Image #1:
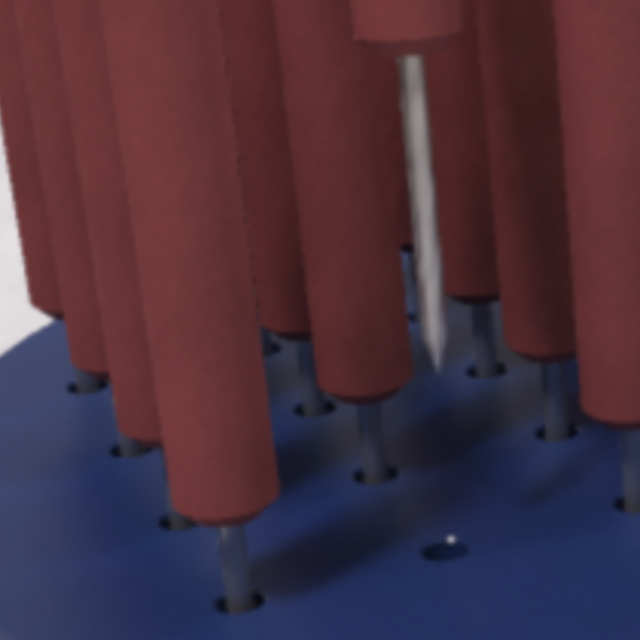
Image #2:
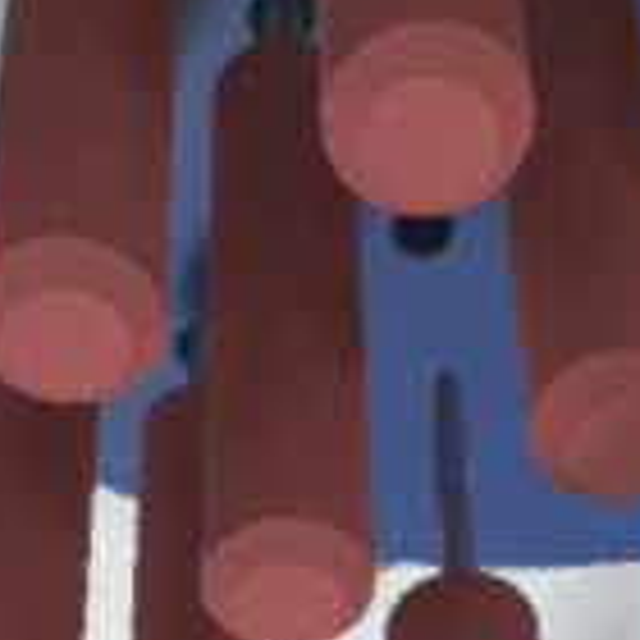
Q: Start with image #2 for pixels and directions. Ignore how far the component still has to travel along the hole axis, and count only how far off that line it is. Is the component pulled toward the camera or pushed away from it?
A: pulled

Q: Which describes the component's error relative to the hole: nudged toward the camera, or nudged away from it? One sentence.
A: It's nudged toward the camera.

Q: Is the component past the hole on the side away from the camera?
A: No

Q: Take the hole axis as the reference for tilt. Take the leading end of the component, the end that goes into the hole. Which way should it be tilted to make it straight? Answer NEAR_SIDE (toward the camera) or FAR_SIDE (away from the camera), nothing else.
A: NEAR_SIDE

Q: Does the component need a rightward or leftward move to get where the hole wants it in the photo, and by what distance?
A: Leftward, 1.1 mm

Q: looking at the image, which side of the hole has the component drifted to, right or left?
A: right

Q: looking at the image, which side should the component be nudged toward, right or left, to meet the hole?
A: left
